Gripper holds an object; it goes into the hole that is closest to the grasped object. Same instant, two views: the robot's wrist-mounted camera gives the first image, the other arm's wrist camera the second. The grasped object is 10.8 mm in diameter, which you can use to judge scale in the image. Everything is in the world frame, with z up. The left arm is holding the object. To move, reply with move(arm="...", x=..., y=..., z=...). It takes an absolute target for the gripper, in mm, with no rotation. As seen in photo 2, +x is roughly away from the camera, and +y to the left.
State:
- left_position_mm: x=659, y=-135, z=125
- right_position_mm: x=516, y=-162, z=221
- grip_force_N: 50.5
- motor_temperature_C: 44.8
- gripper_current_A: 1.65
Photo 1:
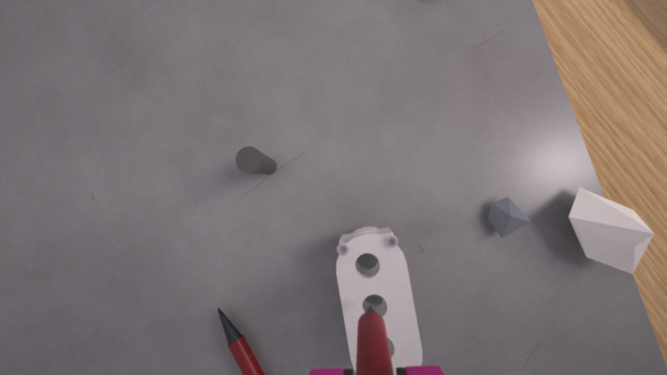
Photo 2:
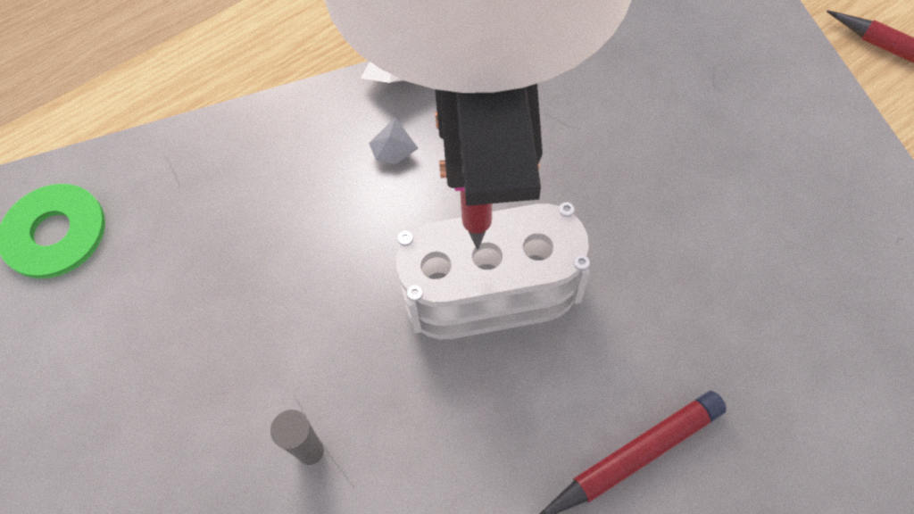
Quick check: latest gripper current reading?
1.65 A
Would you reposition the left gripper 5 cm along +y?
move(arm="left", x=659, y=-85, z=125)
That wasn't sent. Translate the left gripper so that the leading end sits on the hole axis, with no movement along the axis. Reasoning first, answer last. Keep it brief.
Now at x=659, y=-135, z=125
Move by x=3, y=-3, z=0
x: 659 + 3 = 662
y: -135 - 3 = -138
z: 125 + 0 = 125
So: move(arm="left", x=662, y=-138, z=125)
